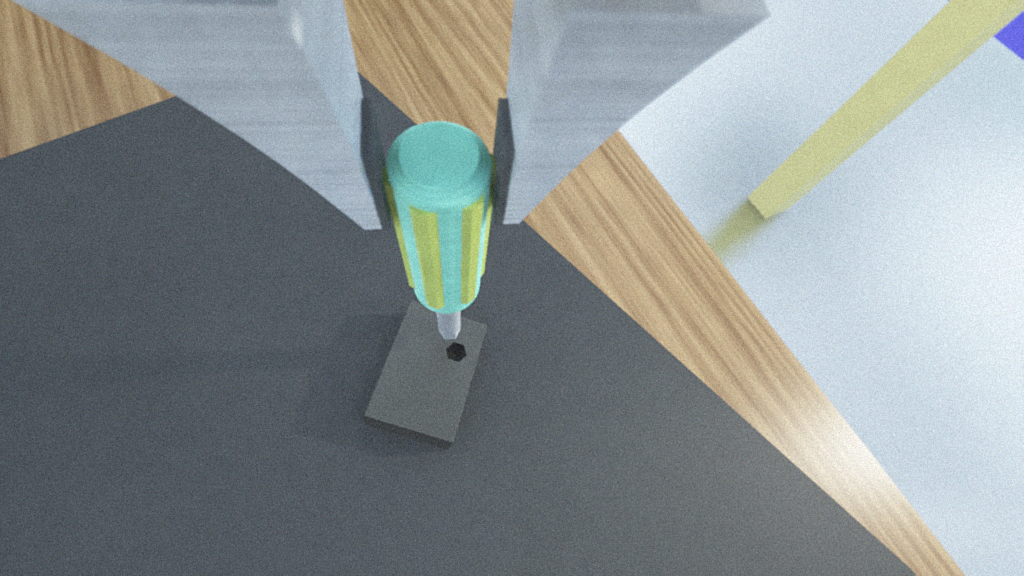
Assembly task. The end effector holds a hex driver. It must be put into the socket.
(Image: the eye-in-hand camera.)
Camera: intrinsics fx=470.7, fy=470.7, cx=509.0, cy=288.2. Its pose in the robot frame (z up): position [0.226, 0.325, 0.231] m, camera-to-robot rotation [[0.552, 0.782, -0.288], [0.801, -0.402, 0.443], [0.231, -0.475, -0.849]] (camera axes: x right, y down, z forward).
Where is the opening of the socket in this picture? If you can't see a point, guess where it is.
(456, 351)

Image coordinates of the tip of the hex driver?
(449, 330)

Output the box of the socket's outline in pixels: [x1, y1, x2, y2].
[446, 341, 466, 361]

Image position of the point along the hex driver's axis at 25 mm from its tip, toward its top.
(448, 312)

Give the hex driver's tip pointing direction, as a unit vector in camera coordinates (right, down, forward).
[-0.10, 0.38, 0.92]

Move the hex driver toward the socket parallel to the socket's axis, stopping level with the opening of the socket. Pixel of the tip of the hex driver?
(446, 340)

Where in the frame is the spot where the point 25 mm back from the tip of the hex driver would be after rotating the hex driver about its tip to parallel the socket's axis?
(457, 306)

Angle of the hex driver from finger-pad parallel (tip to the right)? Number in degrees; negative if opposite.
0

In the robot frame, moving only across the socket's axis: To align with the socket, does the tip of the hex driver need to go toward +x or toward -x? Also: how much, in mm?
7.0 mm +x

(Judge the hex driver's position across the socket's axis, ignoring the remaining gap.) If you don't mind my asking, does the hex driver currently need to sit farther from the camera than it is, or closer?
closer

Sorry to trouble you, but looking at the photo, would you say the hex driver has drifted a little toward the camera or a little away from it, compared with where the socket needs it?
away

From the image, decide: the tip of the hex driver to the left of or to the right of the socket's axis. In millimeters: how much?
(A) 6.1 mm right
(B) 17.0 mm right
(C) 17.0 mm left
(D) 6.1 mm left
D

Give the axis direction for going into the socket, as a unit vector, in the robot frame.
[0.00, 0.00, -1.00]

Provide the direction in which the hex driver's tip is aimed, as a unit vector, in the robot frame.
[-0.03, 0.18, -0.98]

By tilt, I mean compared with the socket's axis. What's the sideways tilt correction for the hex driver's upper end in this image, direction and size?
Right, 6°

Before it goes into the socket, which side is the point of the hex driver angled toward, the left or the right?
It's angled toward the right.

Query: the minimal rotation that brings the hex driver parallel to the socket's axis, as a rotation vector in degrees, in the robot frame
[-10, -1, 0]

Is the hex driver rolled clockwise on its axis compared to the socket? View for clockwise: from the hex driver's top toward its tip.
no

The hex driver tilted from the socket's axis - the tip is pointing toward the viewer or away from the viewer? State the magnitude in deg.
9 degrees away

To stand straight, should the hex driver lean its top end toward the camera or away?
away
